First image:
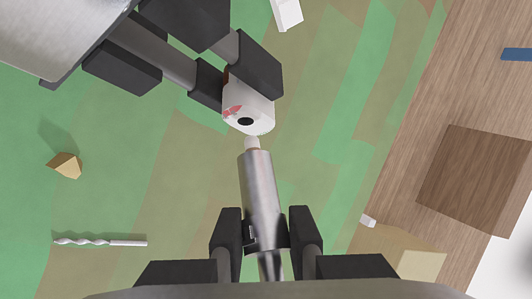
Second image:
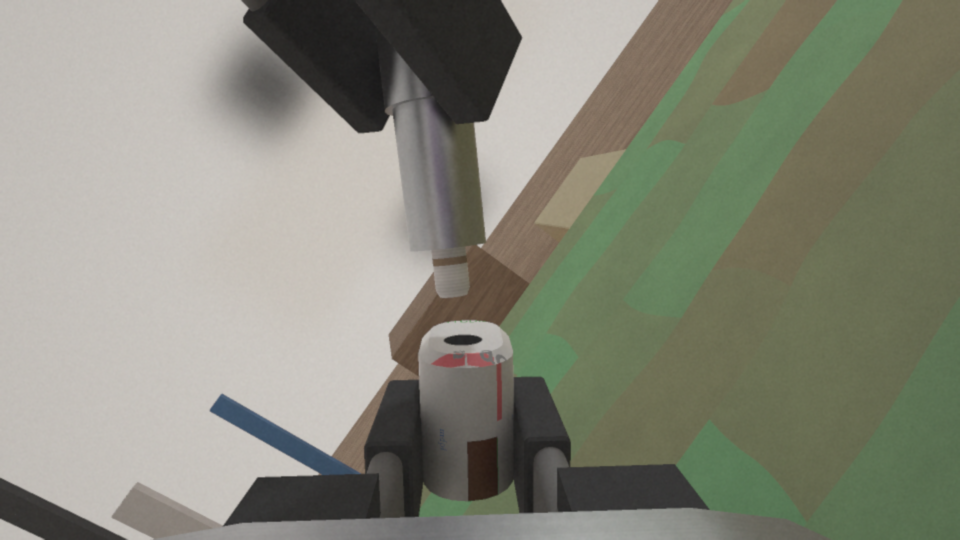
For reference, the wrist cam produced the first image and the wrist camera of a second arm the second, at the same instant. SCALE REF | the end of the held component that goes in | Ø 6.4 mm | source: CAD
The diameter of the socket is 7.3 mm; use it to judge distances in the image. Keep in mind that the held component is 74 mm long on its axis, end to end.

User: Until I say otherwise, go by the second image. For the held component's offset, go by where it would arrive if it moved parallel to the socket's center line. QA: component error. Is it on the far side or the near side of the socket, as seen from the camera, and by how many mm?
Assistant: Far side, 1.8 mm
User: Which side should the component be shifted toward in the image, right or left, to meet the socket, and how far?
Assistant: Right, 1.6 mm
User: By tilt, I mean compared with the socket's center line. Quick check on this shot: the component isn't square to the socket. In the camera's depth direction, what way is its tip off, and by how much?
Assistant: Toward the camera, 5°
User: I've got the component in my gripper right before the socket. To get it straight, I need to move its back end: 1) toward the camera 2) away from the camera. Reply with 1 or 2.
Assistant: 1
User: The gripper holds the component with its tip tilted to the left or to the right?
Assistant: The tip is tilted to the right.
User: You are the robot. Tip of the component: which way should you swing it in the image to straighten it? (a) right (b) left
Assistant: b
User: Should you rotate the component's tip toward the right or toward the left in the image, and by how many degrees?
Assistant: Toward the left, 5°
